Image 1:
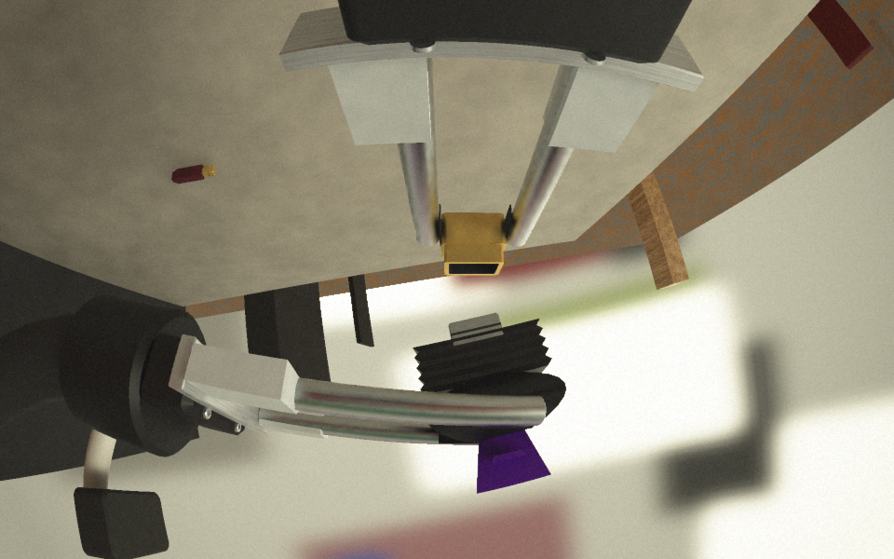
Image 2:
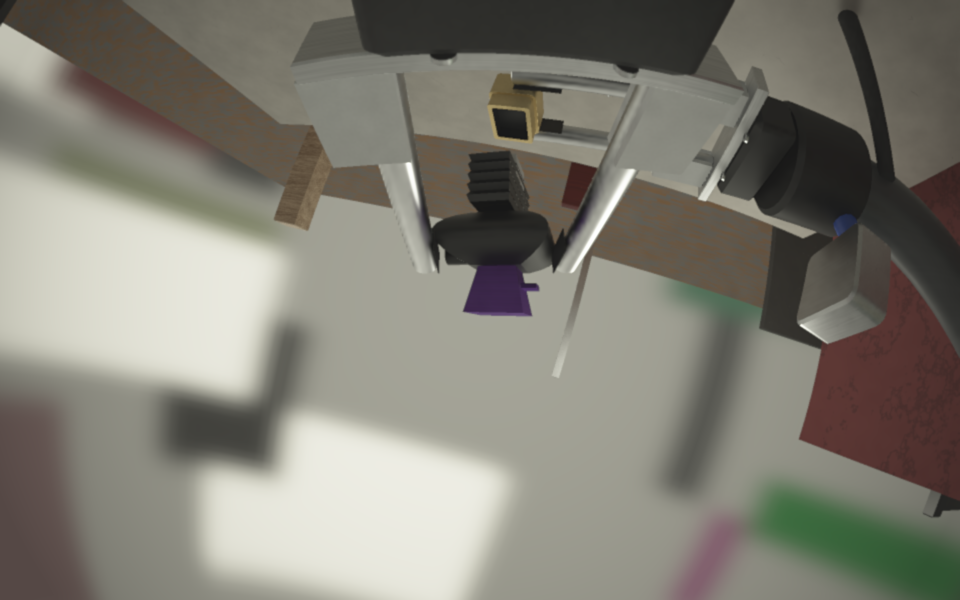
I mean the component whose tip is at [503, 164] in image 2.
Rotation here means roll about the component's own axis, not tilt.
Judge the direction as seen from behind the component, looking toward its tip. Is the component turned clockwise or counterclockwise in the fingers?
counterclockwise
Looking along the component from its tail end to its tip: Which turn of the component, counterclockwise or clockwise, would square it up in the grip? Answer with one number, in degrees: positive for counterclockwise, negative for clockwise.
-17
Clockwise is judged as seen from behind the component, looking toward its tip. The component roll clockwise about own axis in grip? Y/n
no
